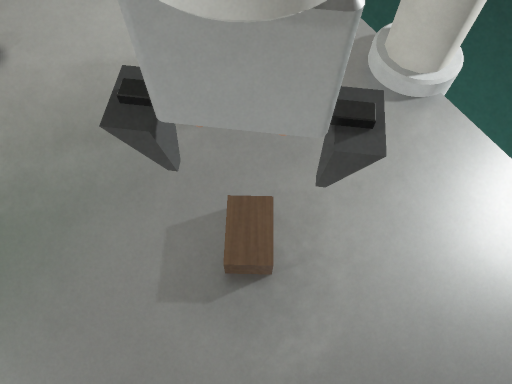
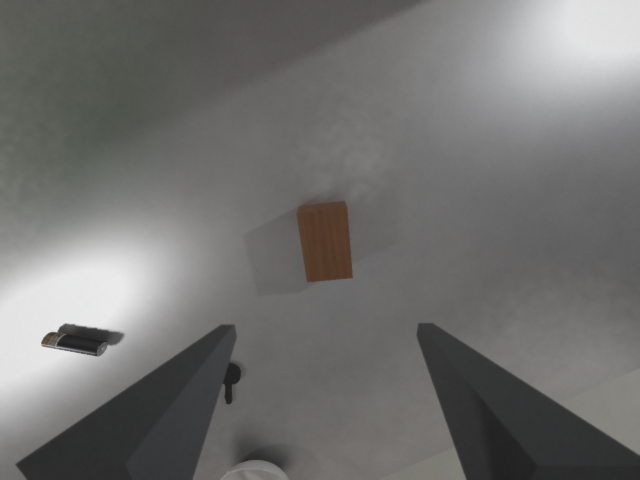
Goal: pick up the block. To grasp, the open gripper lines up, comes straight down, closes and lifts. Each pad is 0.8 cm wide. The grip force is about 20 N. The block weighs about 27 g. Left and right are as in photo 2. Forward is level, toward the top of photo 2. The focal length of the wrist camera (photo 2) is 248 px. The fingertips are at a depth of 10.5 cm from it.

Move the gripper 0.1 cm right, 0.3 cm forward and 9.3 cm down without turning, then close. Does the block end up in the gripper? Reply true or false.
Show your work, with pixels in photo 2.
Open fingertips: (276, 242) and (376, 240)
Their height above the table: 1.4 cm
Way in: clear.
The fingers overlap it by 0.9 cm from their tips.
Width at the pads: 3.6 cm
Once gripped, the pads press on it about 5° from head-on.
Weight: about 27 g
Center of mass: (325, 241), 0.2 cm horizontally from the middle of where it's gripped
The pads can hold that.
Answer: true
